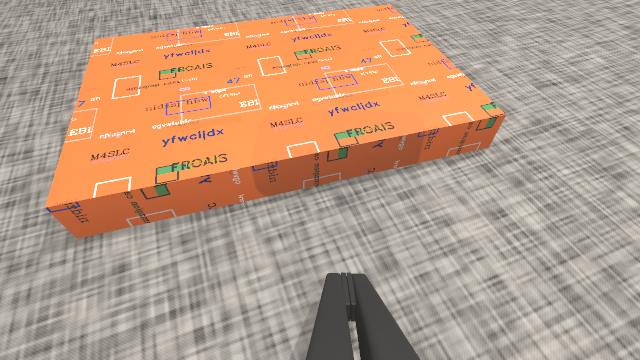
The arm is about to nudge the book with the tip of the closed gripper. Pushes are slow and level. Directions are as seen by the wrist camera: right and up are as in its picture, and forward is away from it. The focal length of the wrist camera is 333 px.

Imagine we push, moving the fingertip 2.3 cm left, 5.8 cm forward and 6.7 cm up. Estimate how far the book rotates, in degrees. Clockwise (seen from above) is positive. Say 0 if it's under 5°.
0

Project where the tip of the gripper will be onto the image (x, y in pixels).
(295, 123)

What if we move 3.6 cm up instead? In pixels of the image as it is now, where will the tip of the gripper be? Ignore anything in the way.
(345, 181)

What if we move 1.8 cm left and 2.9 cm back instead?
(288, 311)

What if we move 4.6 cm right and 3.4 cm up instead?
(472, 187)
